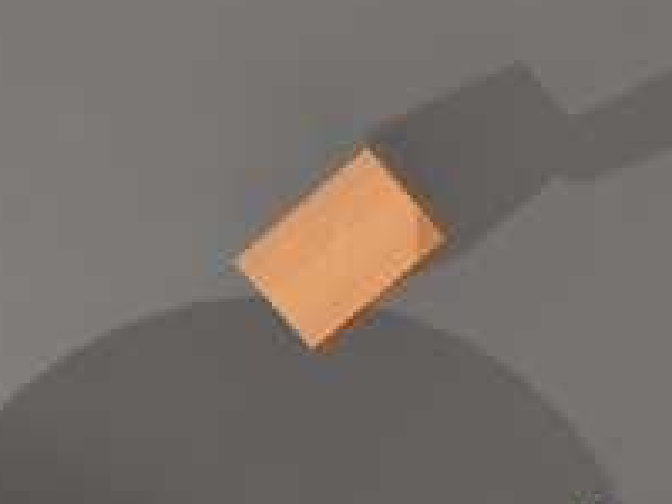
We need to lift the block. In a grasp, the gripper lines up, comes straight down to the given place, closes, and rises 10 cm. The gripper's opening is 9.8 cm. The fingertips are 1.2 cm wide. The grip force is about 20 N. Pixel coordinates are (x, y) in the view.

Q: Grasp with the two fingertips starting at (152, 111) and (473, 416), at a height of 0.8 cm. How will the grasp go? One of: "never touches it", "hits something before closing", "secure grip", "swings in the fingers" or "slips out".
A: secure grip
